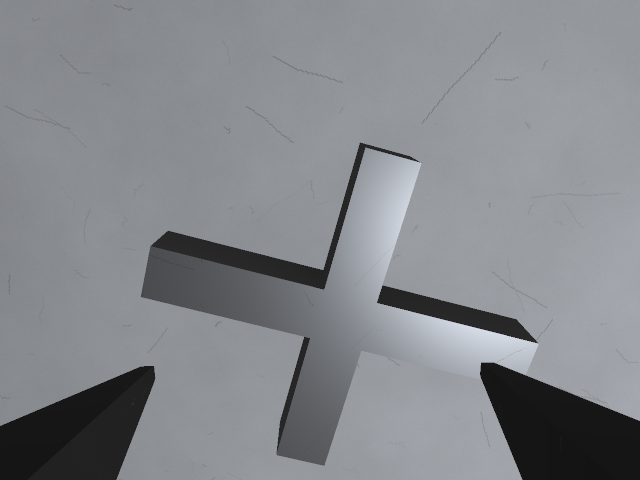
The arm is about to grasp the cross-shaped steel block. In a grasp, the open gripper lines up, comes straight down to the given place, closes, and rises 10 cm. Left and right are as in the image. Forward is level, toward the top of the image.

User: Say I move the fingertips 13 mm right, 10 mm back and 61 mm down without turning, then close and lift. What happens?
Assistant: The fingers miss it, and close on air.
